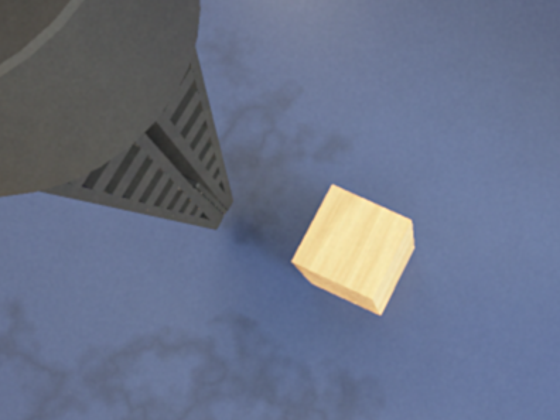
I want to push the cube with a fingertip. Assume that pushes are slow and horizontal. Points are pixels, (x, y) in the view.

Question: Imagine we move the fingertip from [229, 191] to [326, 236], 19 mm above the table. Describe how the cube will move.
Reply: It slides along with almost no turn.
